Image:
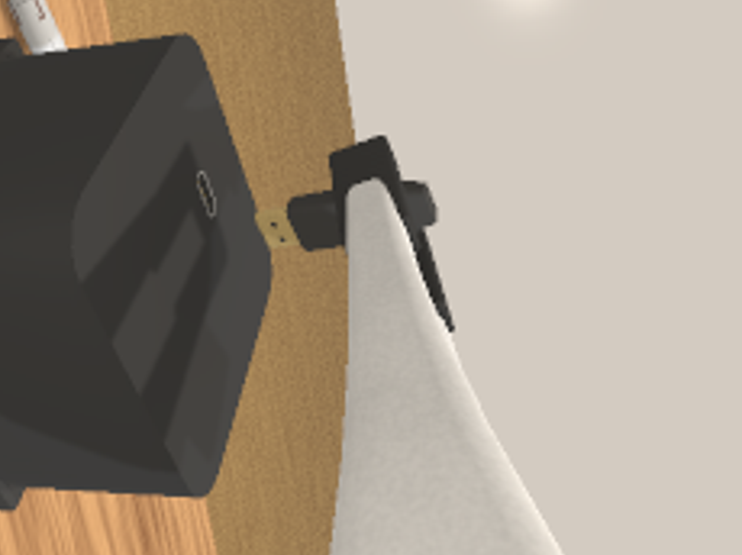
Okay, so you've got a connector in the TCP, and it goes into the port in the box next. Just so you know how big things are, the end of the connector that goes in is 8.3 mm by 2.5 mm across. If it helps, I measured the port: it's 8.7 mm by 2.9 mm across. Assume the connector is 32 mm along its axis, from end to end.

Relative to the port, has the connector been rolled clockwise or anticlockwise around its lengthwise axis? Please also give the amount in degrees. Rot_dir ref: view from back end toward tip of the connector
Hard to tell from this view: probably between 5 deg clockwise and 29 deg anticlockwise. I'd look again from closer, or from another side.
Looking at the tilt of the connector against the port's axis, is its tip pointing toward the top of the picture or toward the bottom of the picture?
Down
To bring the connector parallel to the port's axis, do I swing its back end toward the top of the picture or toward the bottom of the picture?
Down
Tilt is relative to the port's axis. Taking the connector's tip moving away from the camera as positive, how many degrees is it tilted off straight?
6°
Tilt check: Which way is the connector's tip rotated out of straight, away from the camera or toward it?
The tip is rotated 6° away from the camera.
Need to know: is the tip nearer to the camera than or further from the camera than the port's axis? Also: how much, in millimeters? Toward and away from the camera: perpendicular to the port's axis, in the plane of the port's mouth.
Further, 6 mm
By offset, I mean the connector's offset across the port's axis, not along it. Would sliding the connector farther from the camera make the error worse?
Yes
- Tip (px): (263, 230)
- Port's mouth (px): (206, 194)
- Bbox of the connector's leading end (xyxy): [254, 212, 272, 248]
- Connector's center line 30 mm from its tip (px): (421, 204)
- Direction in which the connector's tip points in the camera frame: [-0.89, 0.20, 0.40]
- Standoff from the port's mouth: 8 mm
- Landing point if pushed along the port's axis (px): (221, 232)
